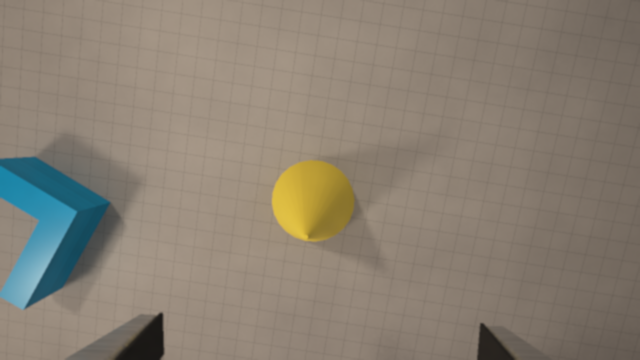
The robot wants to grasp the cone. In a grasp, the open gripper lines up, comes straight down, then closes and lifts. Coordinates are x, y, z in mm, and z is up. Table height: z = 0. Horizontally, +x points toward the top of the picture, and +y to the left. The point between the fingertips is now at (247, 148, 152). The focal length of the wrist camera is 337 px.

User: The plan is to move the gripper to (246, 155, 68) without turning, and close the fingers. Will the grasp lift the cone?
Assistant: No
